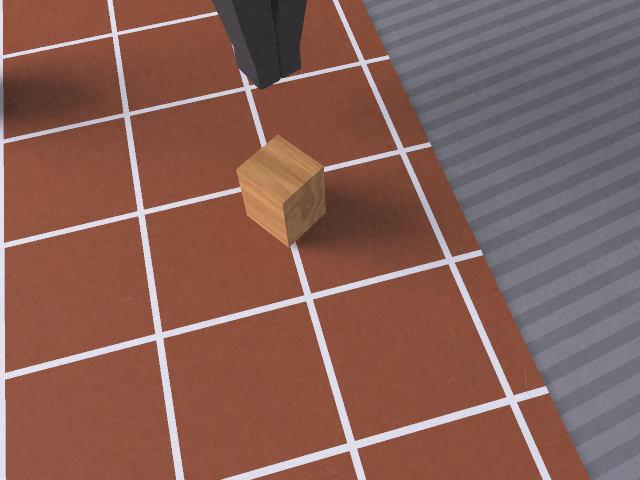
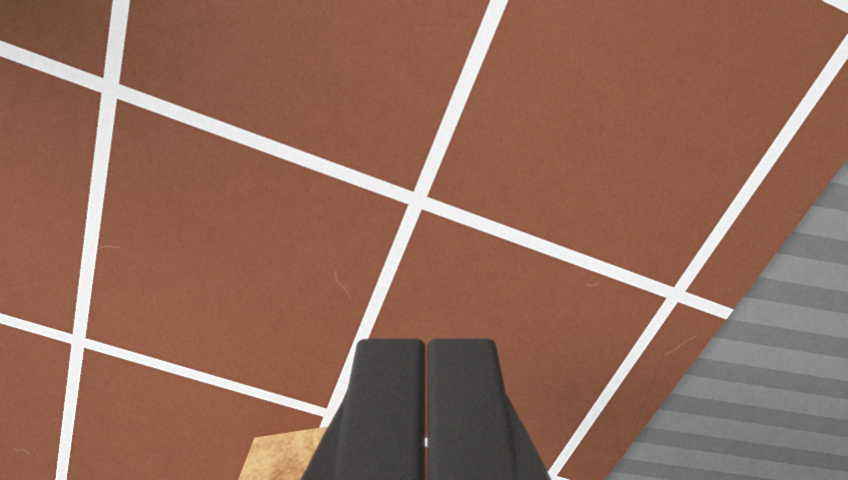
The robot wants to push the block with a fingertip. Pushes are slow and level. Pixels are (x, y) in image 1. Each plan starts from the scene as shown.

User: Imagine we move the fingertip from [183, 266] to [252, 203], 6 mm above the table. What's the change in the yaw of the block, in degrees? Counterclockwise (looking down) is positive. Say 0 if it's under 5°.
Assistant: -16

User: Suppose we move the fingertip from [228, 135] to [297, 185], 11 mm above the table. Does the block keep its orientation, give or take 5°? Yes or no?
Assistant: No
